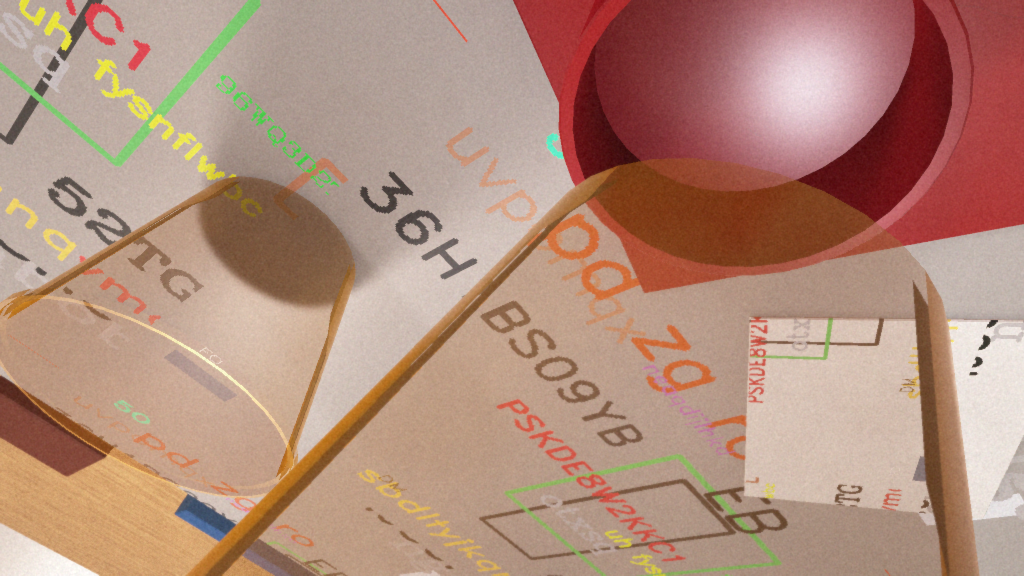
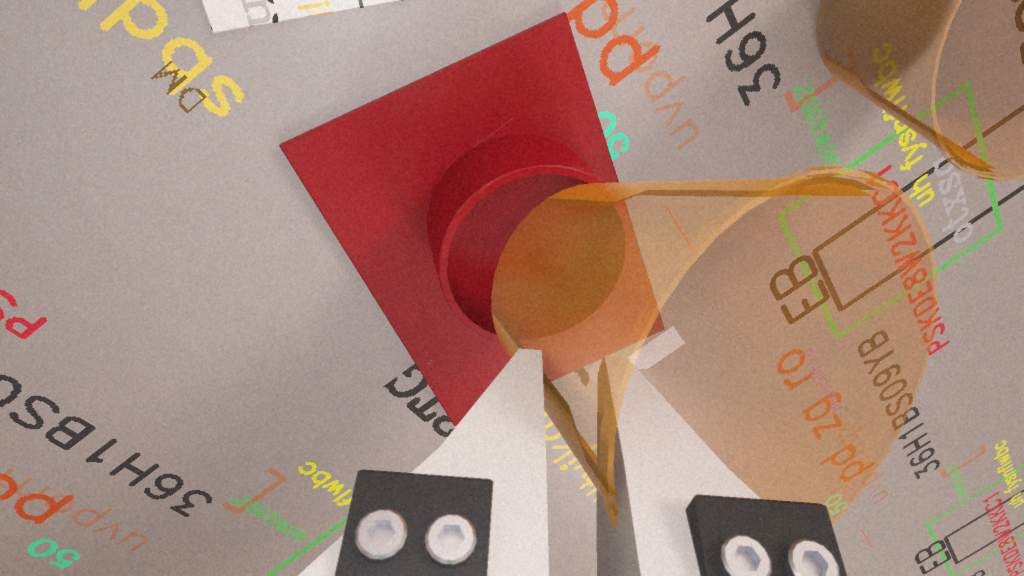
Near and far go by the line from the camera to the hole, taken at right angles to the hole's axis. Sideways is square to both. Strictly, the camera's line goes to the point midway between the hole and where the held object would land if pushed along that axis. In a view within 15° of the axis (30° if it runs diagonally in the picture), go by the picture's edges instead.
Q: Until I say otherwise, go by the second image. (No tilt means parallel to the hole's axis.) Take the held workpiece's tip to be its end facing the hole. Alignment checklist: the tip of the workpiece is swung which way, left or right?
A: left
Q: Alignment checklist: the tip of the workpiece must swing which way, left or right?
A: right
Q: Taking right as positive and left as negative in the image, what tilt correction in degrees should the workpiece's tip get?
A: 18°
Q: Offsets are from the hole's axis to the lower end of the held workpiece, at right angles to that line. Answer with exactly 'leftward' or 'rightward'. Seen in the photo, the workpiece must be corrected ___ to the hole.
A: leftward
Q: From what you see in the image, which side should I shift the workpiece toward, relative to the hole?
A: The left
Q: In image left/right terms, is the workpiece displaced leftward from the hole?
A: No
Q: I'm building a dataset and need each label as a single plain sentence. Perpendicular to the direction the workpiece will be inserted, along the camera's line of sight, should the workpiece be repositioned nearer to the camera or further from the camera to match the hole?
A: It should be repositioned further from the camera.
